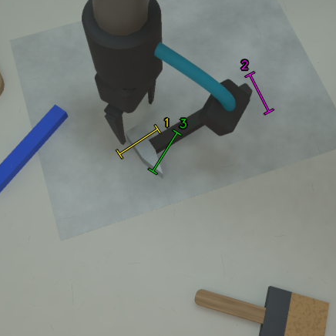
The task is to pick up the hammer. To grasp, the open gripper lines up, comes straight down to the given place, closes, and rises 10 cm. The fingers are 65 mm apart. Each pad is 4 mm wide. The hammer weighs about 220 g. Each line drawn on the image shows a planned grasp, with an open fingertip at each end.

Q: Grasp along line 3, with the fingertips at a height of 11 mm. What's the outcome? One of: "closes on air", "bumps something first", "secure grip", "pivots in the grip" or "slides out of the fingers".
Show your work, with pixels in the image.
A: Open fingertips: [152, 171] and [177, 132]
Way in: a finger hits the hammer at [178, 131].
Answer: bumps something first
